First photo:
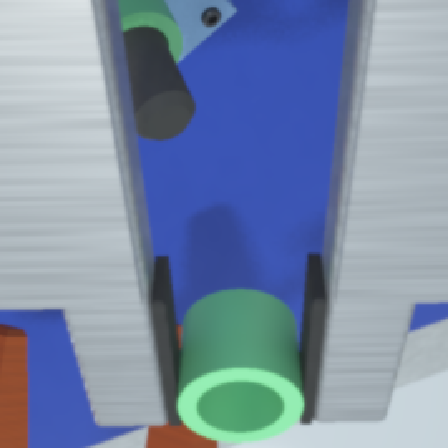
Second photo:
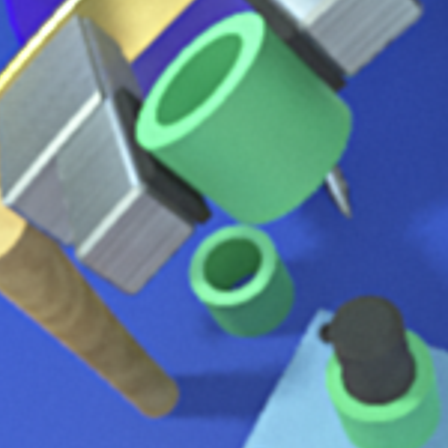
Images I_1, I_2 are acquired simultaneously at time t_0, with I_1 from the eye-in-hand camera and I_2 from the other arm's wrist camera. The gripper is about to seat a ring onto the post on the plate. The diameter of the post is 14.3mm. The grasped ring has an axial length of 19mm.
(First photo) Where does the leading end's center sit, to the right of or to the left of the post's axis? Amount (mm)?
4.6 mm left
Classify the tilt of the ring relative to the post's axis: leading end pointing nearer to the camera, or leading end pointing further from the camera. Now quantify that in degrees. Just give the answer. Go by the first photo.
24.2° further
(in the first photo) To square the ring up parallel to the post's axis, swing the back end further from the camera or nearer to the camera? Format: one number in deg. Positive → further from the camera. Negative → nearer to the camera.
24.2
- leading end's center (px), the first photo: (239, 329)
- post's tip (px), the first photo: (168, 123)
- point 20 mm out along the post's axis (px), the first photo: (203, 198)
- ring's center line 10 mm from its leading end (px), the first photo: (239, 369)
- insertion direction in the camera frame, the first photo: [-0.39, -0.87, 0.30]
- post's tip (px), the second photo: (364, 321)
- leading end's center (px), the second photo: (289, 160)
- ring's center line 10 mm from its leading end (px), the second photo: (241, 118)
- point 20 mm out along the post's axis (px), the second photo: (346, 259)
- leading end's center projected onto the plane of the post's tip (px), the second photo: (345, 337)
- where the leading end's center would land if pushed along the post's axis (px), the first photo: (148, 132)
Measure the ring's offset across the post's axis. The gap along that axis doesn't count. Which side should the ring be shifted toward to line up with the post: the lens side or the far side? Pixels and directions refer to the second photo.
the far side
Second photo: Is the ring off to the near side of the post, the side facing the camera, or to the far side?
near
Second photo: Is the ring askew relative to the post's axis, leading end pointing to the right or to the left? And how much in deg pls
26.1° right
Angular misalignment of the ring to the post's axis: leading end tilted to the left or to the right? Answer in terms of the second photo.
right
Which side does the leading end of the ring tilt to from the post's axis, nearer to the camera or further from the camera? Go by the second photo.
nearer
